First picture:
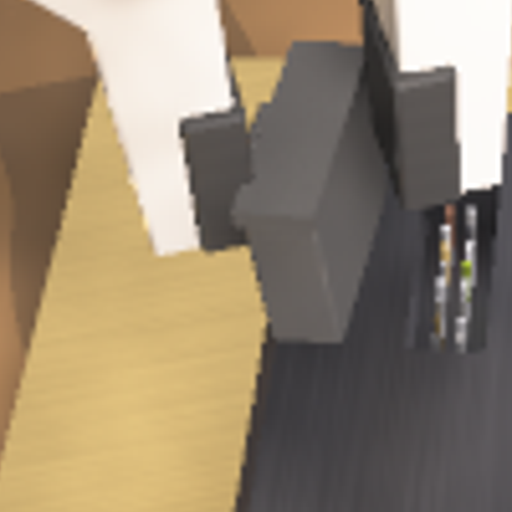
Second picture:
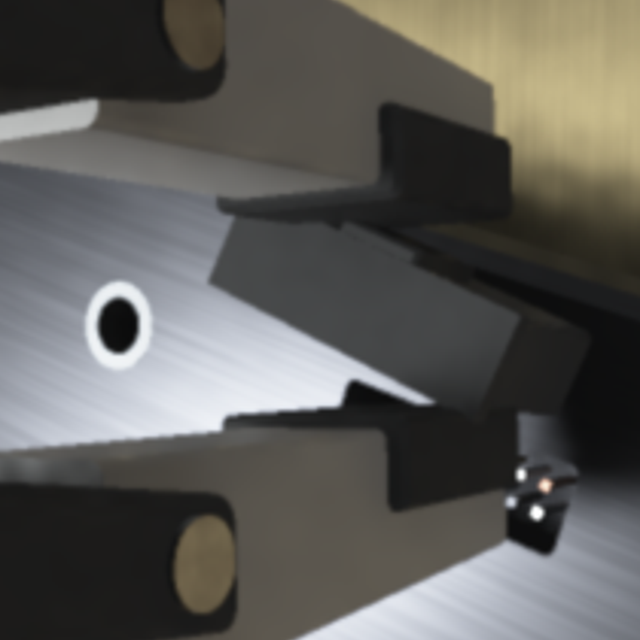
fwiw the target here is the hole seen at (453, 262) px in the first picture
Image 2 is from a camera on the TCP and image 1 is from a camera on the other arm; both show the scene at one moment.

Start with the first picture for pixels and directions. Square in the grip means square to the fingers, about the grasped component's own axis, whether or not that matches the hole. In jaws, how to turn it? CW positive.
-26°
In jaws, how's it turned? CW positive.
+26°
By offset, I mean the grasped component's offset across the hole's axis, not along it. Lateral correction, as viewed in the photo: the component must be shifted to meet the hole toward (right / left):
Right
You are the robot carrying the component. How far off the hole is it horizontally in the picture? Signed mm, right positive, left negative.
-12.6 mm
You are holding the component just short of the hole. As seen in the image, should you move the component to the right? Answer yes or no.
Yes
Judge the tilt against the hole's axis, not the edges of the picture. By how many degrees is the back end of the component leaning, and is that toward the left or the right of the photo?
4°, toward the left.
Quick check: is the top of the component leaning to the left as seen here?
Yes.
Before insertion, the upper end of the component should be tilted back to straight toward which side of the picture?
Right
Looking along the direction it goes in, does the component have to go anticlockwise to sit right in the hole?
Yes
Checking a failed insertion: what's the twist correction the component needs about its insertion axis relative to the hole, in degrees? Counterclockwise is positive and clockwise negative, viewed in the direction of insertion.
6°
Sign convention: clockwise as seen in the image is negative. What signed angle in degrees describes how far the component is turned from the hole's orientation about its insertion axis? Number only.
-6
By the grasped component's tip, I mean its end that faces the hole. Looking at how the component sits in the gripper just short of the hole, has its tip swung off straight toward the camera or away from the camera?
Its tip has swung 3° toward the camera.
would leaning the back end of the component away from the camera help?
no
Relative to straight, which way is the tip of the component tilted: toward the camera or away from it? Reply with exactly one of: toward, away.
toward
